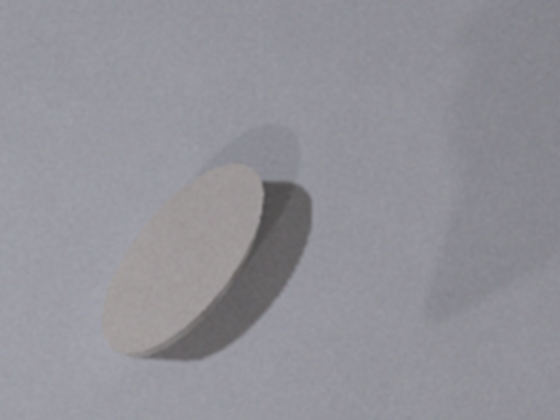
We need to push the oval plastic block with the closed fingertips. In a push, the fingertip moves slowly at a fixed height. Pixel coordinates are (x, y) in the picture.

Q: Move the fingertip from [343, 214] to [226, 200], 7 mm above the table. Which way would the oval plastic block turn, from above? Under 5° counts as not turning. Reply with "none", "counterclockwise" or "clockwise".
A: counterclockwise

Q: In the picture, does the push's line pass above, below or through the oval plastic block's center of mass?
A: Above it

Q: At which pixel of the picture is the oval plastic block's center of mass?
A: [185, 261]

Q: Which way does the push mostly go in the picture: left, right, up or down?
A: left
